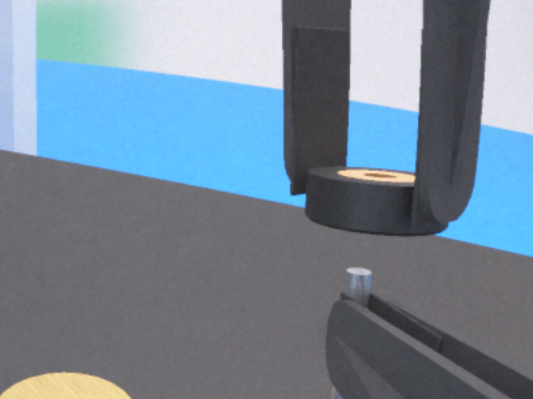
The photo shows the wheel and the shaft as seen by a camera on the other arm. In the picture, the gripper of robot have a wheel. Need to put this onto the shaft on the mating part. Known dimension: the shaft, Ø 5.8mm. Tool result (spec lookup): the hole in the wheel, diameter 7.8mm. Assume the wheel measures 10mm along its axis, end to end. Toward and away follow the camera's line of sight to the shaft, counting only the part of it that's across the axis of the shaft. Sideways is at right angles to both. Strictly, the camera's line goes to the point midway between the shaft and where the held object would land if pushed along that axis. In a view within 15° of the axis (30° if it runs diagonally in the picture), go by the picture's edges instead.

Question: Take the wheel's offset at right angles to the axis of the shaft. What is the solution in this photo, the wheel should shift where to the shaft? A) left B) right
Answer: A

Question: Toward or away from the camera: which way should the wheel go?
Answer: Toward the camera

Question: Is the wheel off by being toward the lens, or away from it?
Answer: Away from the lens, 3.1 mm.

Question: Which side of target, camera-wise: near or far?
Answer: Far.

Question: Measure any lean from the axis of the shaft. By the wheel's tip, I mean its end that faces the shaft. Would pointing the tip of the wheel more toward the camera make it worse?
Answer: Yes
